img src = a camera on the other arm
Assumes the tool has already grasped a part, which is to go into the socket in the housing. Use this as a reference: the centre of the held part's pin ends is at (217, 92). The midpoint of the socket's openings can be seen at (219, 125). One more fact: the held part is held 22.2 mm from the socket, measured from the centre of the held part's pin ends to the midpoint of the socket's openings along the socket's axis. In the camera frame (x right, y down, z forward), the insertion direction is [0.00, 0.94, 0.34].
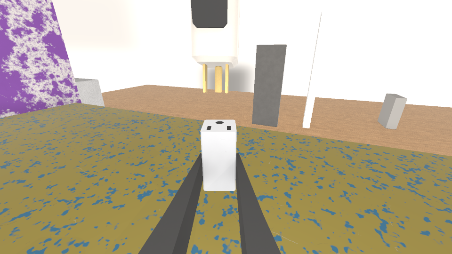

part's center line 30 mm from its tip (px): (217, 39)
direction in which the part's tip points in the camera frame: [-0.02, 0.98, 0.21]
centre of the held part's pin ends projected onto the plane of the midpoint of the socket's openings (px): (217, 126)
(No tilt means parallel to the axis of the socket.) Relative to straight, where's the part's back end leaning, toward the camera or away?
It's leaning away from the camera.
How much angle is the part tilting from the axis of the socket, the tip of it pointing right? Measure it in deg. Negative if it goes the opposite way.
-1.6
